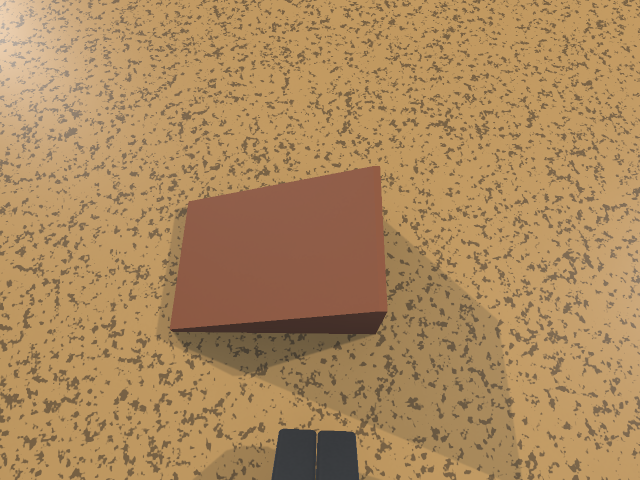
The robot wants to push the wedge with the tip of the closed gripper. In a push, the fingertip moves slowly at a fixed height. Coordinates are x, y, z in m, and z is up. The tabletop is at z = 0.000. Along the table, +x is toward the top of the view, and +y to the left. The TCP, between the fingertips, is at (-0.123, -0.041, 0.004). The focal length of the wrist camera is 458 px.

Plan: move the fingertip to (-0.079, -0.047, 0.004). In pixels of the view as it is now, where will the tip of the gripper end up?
(336, 282)

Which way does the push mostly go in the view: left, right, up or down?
up

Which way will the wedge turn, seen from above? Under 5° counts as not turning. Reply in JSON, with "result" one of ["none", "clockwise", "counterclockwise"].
{"result": "counterclockwise"}

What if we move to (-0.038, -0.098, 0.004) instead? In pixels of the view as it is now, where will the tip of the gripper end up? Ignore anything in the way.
(485, 168)

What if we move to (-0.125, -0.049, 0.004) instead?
(347, 451)
